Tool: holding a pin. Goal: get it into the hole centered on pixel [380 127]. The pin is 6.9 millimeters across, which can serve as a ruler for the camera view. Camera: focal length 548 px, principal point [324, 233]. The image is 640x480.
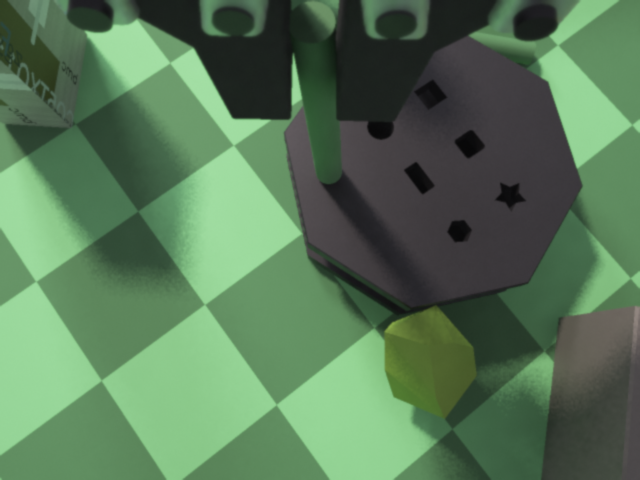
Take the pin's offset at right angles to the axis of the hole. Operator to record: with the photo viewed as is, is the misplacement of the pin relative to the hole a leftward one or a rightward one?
Leftward
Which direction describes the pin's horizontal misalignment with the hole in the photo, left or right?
Left
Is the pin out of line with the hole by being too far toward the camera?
Yes
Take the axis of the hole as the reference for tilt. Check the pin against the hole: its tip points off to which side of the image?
Right
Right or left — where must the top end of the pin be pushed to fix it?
It must be pushed to the right.
